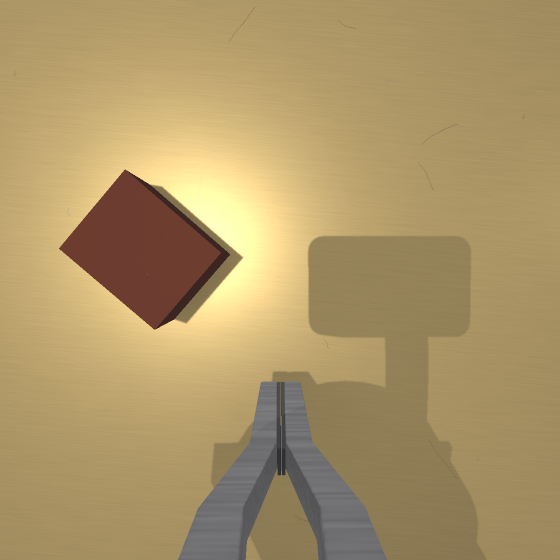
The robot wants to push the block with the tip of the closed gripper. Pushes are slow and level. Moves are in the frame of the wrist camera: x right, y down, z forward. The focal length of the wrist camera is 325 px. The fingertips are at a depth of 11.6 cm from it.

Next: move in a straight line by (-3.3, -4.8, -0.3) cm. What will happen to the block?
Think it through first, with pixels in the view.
The push goes from (280, 394) to (185, 258).
In the view, it goes mostly up.
The center of mass is at (152, 251).
The push's line passes right of the center of mass.
Pushing up, right of the center of mass, turns it counterclockwise.
Answer: It slides, and turns counterclockwise by about 15° (seen from above).

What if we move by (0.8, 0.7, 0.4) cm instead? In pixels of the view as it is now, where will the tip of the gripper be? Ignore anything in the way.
(303, 408)
